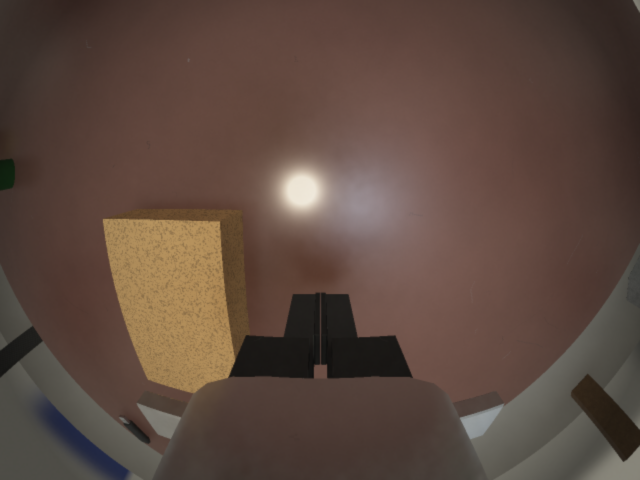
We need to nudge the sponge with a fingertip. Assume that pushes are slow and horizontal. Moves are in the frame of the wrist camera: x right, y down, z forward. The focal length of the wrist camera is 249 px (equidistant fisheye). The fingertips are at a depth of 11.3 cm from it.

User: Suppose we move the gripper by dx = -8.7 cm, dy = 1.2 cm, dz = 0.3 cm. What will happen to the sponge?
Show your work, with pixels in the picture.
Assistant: The push goes from [320, 306] to [164, 315].
In the picture, it goes mostly left.
The center of mass is at [182, 309]. Projected to the push's height, it's at [177, 314].
The push's line passes through the center of mass.
Pushing left, through the center of mass, slides it with almost no turn.
Answer: It slides along with almost no turn.

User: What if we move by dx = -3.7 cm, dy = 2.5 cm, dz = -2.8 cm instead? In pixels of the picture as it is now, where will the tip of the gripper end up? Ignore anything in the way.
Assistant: [229, 379]

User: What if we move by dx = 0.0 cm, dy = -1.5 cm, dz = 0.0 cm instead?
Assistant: [320, 274]

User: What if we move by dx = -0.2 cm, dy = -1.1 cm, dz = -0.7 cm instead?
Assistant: [316, 284]

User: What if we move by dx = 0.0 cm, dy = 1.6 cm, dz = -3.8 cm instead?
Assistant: [320, 378]

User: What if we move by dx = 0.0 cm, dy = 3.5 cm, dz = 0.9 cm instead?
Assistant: [320, 362]

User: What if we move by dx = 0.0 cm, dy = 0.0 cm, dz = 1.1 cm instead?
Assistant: [320, 300]
